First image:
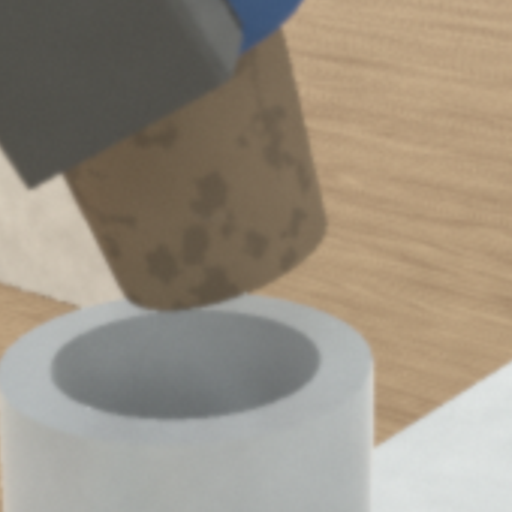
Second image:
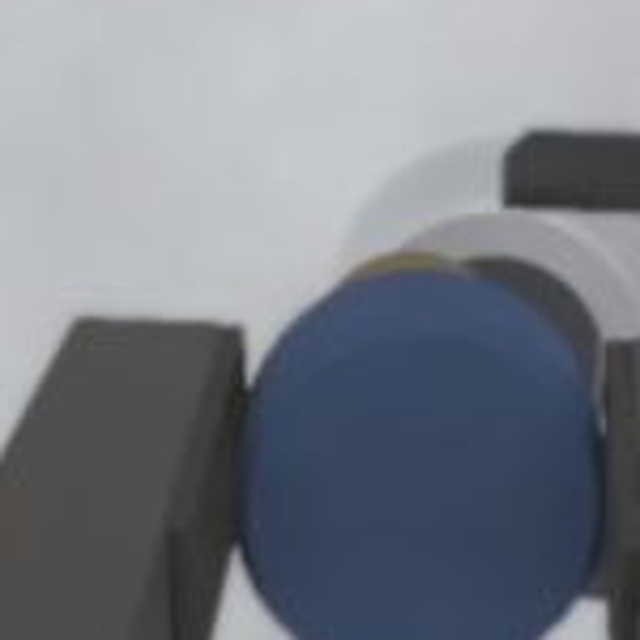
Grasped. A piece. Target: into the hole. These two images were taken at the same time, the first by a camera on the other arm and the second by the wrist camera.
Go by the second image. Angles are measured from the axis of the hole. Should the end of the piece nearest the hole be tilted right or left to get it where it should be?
right

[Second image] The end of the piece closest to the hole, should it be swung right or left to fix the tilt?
It should be swung right.

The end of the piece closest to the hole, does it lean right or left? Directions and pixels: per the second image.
It leans left.

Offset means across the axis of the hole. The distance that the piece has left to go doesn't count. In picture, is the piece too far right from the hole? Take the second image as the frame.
No

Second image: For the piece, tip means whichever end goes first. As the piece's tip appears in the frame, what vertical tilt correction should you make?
Tip tilted down

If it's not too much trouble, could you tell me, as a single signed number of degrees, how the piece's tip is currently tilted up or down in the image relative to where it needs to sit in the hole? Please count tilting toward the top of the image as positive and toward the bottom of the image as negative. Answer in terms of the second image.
+17°

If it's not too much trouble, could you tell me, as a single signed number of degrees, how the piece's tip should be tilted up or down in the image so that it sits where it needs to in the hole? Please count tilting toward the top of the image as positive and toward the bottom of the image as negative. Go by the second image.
-17°

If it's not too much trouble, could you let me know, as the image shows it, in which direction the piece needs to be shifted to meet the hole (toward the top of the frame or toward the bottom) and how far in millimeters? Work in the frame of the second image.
Toward the bottom of the frame, 2 mm
